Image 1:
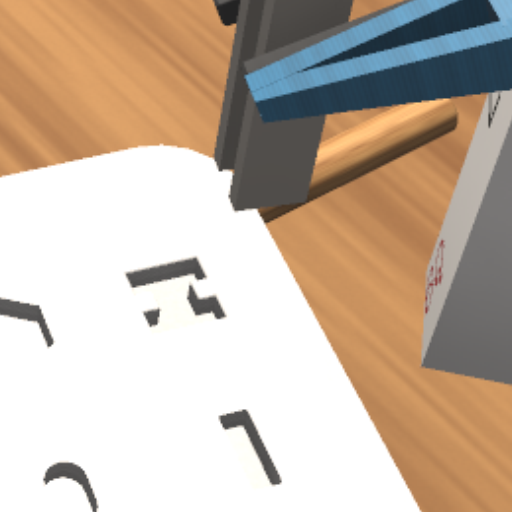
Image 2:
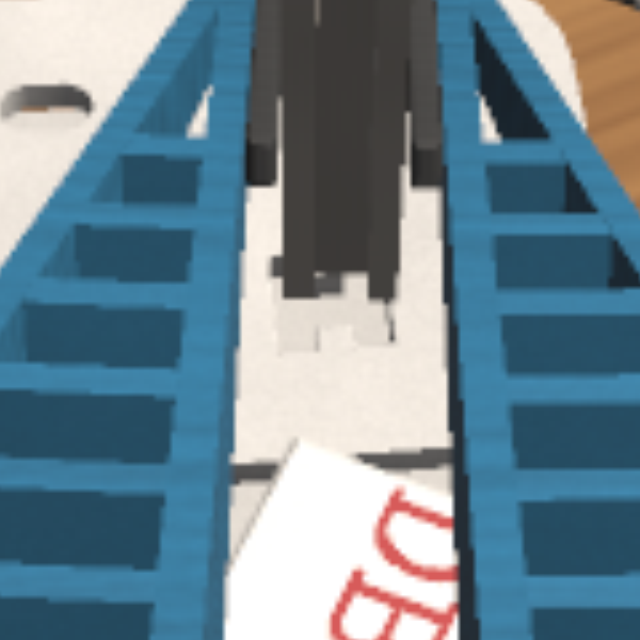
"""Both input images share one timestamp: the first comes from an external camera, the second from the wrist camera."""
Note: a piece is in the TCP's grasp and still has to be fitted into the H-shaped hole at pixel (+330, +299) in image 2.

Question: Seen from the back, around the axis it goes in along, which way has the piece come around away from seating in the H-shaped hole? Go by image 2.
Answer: Clockwise
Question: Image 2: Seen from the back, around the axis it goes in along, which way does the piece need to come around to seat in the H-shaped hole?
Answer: Counterclockwise
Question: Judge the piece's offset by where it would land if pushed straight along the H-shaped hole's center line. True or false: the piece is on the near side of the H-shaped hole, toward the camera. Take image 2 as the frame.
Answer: True
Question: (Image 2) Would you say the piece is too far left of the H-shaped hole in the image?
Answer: No
